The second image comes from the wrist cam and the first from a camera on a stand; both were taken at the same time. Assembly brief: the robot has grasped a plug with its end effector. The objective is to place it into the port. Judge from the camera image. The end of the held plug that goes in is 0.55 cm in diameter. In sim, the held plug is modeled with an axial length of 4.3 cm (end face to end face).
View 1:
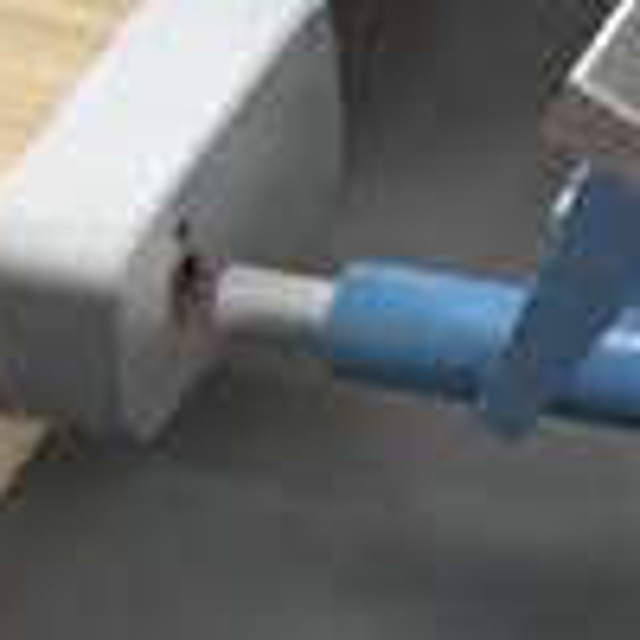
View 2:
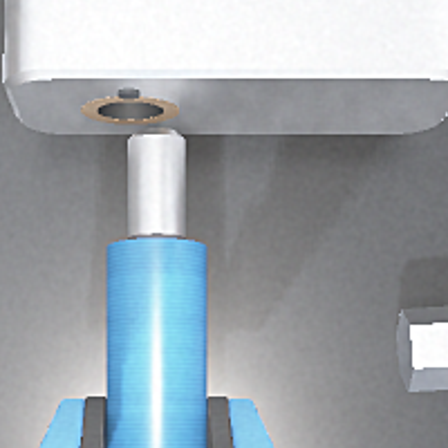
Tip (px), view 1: (220, 297)
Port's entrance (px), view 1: (186, 290)
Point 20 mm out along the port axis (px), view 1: (421, 332)
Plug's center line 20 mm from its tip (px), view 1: (455, 339)
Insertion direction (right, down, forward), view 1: [-0.96, -0.15, 0.24]
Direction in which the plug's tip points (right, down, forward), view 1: [-0.96, -0.15, 0.24]
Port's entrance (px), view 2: (130, 110)
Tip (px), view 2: (156, 133)
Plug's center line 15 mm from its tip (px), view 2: (156, 289)
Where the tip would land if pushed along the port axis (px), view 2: (156, 116)
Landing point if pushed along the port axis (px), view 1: (201, 294)
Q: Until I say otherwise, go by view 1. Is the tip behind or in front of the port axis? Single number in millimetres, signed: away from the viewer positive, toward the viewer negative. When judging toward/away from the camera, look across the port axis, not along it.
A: +3.2
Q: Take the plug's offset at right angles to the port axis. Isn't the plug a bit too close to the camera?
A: No
